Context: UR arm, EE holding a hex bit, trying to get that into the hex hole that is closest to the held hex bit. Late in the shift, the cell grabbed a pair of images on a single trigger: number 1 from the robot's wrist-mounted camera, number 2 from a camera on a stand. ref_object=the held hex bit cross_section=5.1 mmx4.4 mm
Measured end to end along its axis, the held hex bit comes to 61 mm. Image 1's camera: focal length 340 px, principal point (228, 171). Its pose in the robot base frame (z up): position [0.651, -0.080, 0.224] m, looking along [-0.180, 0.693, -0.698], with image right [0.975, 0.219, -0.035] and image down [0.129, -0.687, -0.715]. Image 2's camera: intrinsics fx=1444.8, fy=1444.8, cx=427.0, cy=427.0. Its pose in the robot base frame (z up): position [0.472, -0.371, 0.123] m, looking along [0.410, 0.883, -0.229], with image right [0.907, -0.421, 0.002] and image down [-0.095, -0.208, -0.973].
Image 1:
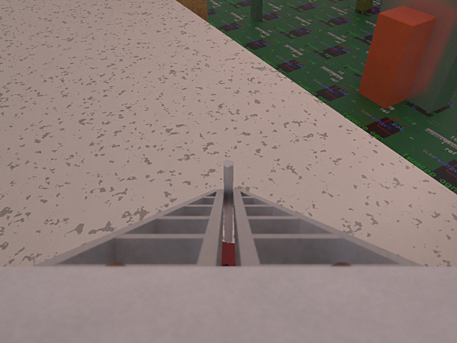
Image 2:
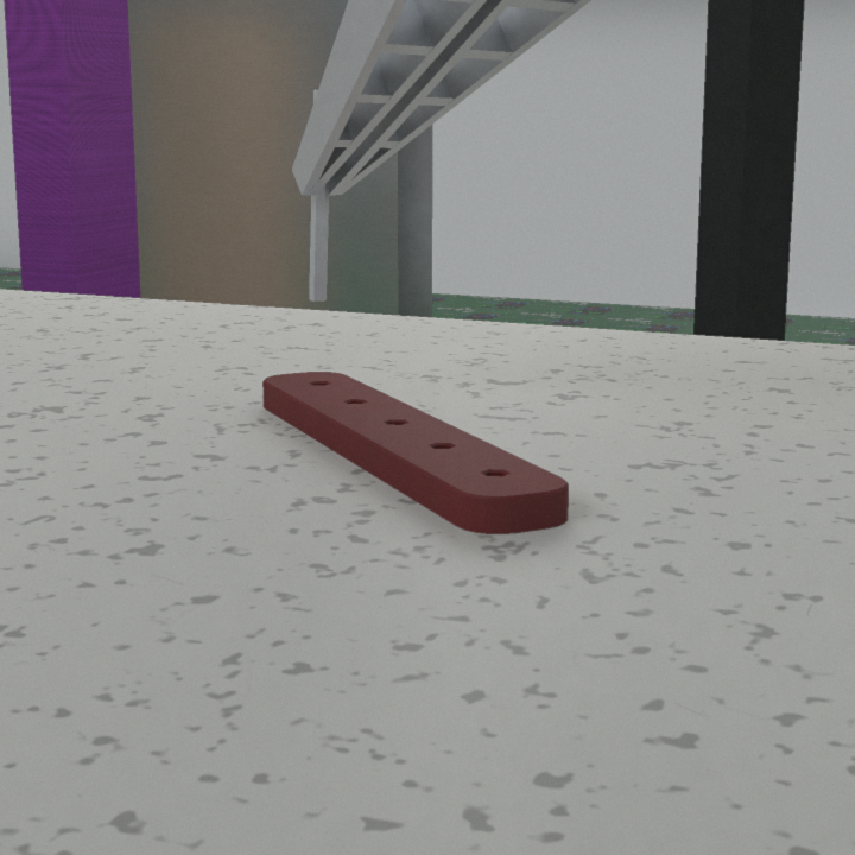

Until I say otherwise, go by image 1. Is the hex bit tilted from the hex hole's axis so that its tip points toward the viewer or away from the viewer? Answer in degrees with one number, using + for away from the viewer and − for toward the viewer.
1
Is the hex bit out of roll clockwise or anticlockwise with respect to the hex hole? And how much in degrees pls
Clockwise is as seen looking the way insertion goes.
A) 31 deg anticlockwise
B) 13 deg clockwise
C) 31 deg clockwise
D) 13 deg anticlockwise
D
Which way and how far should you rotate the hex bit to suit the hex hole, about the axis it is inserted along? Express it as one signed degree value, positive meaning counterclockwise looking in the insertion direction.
-13°
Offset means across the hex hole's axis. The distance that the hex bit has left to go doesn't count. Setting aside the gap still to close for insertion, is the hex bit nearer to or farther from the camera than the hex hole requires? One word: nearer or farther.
farther
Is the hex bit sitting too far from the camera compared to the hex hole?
Yes
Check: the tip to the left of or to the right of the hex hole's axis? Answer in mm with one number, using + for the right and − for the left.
2
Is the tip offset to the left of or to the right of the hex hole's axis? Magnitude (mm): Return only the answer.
2 mm right
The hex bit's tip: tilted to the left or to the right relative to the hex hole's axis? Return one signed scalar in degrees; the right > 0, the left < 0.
-2
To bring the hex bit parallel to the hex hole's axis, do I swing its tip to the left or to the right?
Right
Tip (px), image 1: (228, 239)
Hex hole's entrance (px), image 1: (226, 267)
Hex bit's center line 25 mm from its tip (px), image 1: (228, 212)
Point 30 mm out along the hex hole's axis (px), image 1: (224, 239)
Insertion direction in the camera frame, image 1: [0.03, 0.71, 0.70]
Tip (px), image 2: (317, 300)
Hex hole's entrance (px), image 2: (320, 383)
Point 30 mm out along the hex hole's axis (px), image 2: (318, 282)
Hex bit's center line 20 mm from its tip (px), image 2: (319, 232)
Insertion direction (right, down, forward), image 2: [0.00, 0.97, 0.23]
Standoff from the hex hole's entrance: 24 mm
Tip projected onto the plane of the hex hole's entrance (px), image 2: (319, 380)
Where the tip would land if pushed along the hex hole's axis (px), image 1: (229, 262)
